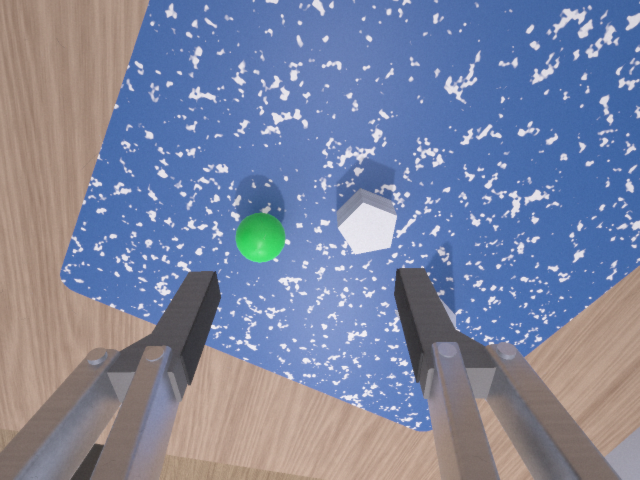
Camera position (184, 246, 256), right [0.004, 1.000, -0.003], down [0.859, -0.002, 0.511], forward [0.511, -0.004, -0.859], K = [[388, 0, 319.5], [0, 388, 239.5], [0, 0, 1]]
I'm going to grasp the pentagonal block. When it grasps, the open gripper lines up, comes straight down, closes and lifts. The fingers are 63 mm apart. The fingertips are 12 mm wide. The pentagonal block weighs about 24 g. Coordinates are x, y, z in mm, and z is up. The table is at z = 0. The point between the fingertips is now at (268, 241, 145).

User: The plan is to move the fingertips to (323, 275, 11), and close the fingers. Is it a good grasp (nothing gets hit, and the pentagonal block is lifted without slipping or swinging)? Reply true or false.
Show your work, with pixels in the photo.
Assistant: Open fingertips: (317, 232) and (404, 231)
Their height above the table: 11 mm
Way in: clear.
The fingers overlap it by 13 mm from their tips.
Width at the pads: 35 mm
Once gripped, the pads press on it about 20° from head-on.
Weight: about 24 g
Center of mass: (366, 221), 9 mm horizontally from the middle of where it's gripped
The pads can hold that.
Answer: true
